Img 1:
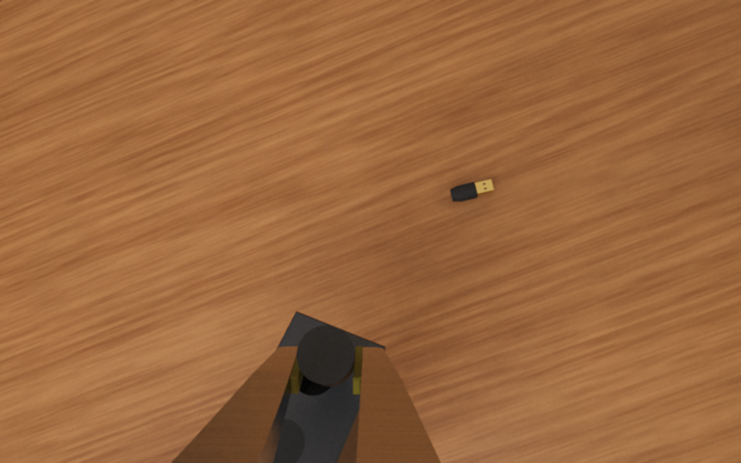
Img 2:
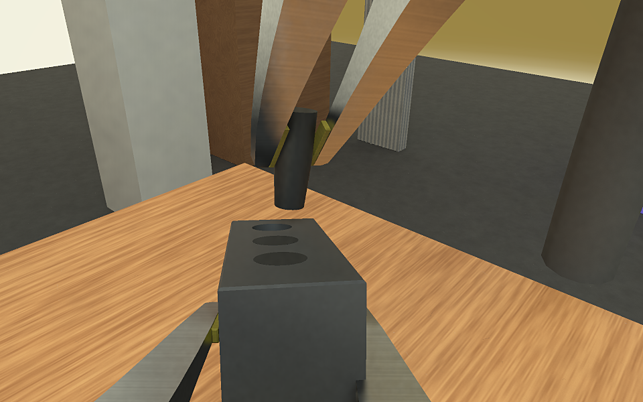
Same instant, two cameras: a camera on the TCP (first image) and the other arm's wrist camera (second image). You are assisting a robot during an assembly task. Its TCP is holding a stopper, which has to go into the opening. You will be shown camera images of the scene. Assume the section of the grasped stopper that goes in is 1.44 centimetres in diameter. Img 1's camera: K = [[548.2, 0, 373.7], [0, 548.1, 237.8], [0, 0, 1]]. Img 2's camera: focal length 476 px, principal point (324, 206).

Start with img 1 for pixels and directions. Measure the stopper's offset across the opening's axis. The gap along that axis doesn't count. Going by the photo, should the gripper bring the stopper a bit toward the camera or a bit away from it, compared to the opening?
A bit away from the camera, 2.3 mm.

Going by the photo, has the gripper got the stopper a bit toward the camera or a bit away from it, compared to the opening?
A bit toward the camera, 2.3 mm.

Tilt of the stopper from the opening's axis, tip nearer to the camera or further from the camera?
further

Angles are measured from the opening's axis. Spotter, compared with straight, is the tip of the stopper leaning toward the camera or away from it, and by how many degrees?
Away from the camera, 11°

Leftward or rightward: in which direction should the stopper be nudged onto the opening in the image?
Leftward

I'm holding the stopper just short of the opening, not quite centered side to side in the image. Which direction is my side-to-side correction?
Leftward.

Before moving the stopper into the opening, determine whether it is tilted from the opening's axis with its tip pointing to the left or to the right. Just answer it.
right

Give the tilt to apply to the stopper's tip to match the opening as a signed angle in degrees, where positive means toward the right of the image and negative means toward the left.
-3°

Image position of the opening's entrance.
(314, 373)

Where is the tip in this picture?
(334, 366)

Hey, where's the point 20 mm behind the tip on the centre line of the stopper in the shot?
(330, 360)

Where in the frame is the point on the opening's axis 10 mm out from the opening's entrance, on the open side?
(311, 364)

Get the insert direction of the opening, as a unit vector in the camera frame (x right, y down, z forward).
[-0.01, 0.50, 0.87]

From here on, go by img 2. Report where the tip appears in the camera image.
(289, 205)

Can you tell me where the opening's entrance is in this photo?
(272, 227)

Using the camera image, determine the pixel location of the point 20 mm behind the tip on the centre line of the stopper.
(293, 154)

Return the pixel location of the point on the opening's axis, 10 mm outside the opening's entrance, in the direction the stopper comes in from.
(271, 201)

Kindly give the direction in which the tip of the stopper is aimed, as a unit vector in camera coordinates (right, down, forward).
[-0.10, 0.94, 0.31]

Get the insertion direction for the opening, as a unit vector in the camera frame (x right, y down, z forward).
[0.01, 0.99, 0.14]

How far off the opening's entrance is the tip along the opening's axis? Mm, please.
7.9 mm

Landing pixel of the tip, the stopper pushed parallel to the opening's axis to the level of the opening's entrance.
(289, 225)

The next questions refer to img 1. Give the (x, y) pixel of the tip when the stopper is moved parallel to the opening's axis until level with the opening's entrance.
(336, 373)
